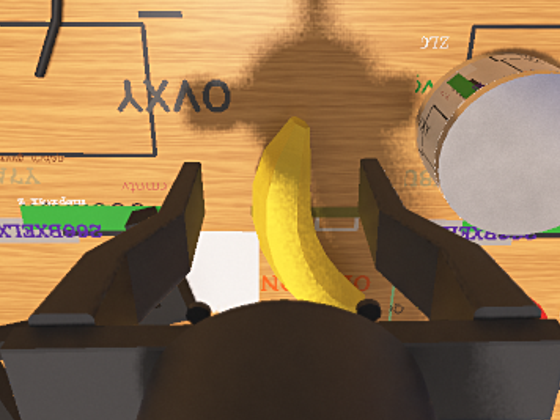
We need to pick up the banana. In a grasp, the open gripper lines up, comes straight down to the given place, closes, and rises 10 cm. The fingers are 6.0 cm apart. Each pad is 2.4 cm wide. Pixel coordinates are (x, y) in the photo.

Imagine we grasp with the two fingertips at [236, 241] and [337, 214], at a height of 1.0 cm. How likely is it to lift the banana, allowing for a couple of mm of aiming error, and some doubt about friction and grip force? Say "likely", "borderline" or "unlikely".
likely
